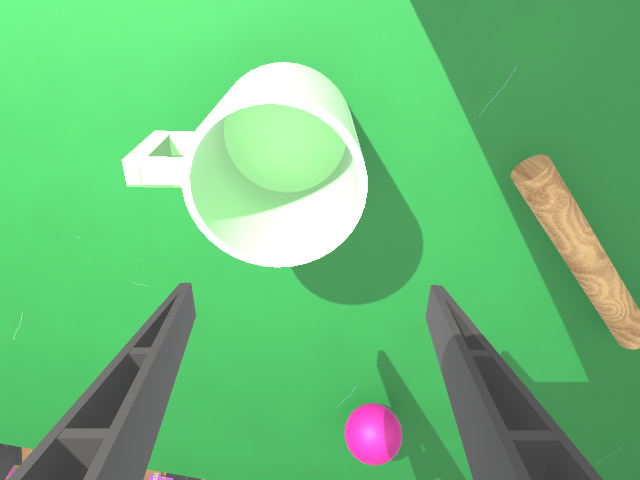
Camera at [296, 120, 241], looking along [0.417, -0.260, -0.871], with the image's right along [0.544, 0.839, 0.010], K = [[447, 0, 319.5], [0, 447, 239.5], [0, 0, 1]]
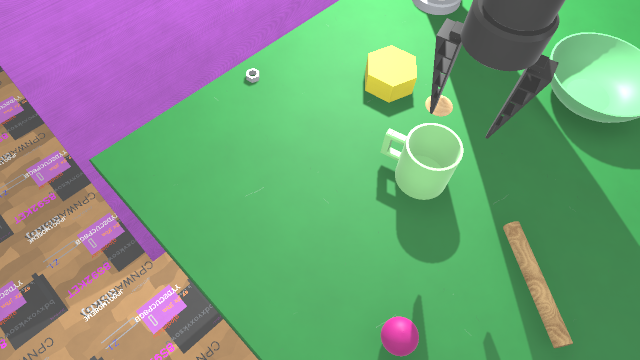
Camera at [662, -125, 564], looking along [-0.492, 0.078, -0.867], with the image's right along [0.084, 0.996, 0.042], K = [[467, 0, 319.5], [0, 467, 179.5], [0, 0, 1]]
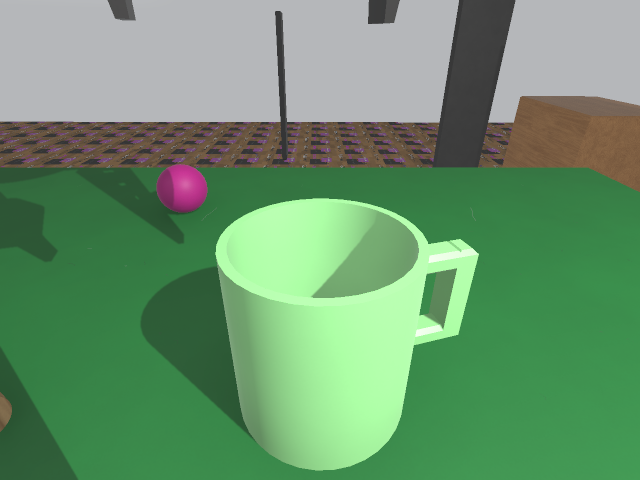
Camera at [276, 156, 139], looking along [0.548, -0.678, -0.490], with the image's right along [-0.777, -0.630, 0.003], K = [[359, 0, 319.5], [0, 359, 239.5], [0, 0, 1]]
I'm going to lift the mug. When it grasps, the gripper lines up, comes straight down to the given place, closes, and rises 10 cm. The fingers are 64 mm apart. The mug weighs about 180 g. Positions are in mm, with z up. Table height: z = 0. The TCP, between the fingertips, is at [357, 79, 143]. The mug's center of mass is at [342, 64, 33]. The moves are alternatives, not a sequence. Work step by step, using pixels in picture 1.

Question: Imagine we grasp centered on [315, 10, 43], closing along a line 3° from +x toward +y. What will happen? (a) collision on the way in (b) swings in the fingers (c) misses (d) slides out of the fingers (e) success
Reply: Open fingertips: [86, 117] and [188, 223]
Their height above the table: 43 mm
Way in: clear.
The fingers overlap it by 21 mm from their tips.
They meet a corner or a slope.
That's too steep for friction to hold.
Answer: d

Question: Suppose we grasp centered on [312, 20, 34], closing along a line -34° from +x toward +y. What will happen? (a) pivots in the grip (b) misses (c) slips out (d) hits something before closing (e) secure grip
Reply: Open fingertips: [167, 213] and [146, 82]
Their height above the table: 34 mm
Way in: clear.
The fingers overlap it by 31 mm from their tips.
Width at the pads: 11 mm
Once gripped, the pads press on it head-on.
Weight: about 180 g
Center of mass: [269, 152], 53 mm horizontally from the middle of where it's gripped
The pads can hold that.
Answer: e
